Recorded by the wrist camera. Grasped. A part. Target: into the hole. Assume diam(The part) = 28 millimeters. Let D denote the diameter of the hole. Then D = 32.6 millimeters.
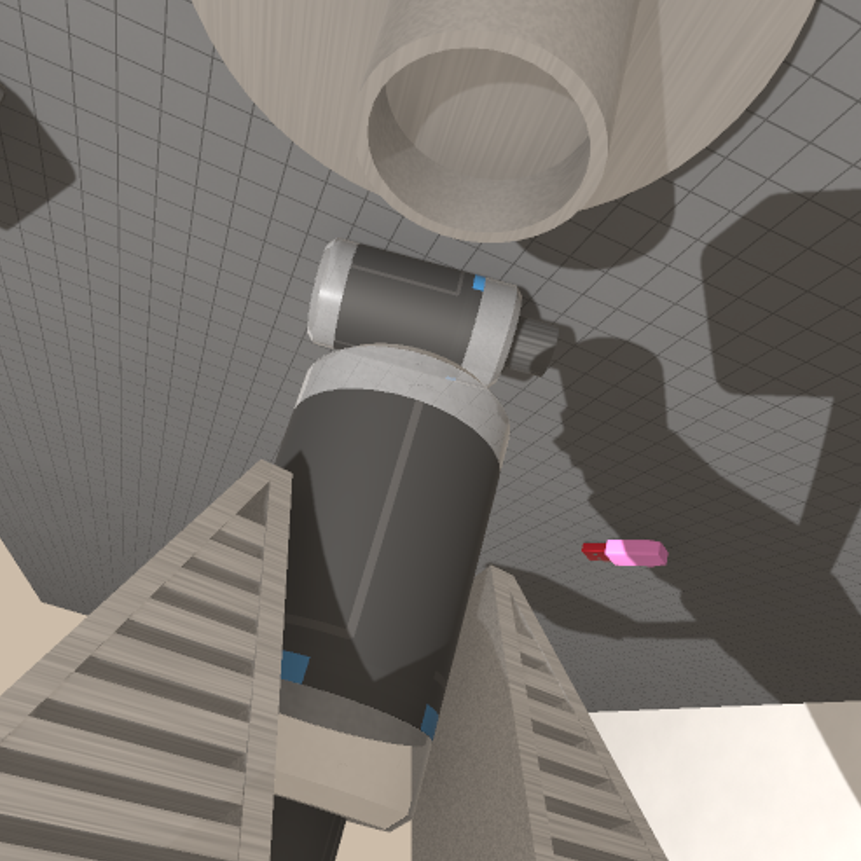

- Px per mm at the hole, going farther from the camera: 5.5
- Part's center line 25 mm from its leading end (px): (356, 571)
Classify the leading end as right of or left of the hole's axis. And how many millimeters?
0.2 mm left
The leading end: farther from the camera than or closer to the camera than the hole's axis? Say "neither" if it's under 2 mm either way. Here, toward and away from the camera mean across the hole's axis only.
neither
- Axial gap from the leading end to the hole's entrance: 41.6 mm
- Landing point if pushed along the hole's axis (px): (473, 153)
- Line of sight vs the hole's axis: 46°
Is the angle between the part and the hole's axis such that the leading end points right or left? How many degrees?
2° right
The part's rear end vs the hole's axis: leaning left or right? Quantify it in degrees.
2° left
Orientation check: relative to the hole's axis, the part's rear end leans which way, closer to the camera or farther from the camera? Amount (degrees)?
3° closer
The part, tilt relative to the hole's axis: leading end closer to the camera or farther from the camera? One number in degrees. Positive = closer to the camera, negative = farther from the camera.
-3
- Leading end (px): (408, 401)
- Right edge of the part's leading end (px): (495, 426)
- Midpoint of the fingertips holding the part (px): (359, 557)
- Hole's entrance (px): (475, 152)
